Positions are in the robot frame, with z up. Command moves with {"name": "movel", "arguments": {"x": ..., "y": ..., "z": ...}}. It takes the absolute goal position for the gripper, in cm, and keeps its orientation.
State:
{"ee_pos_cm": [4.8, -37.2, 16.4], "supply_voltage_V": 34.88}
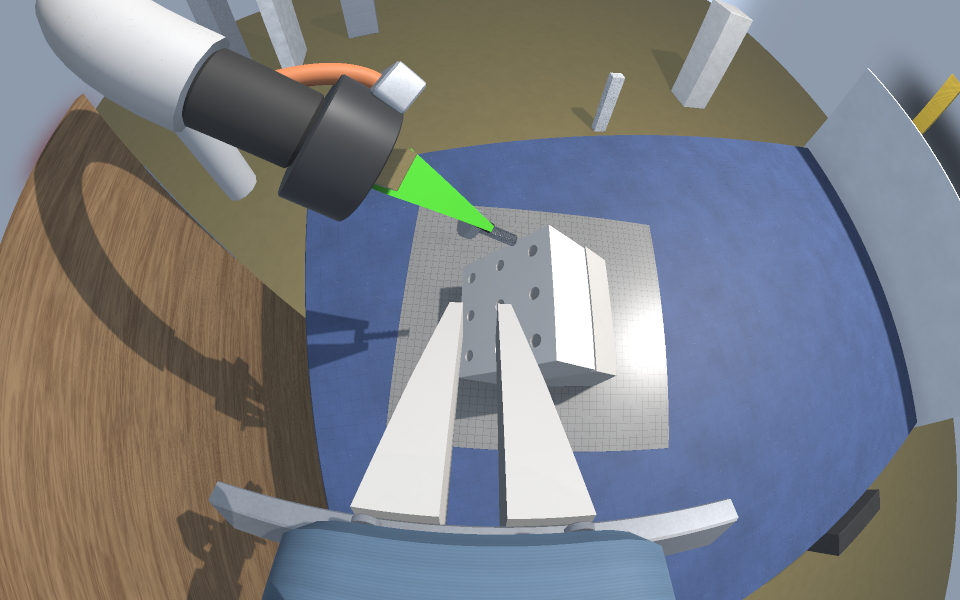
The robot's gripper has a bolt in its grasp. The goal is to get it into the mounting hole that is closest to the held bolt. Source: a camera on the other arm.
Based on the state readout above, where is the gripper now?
[4.8, -37.2, 16.4]

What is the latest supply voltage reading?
34.88 V
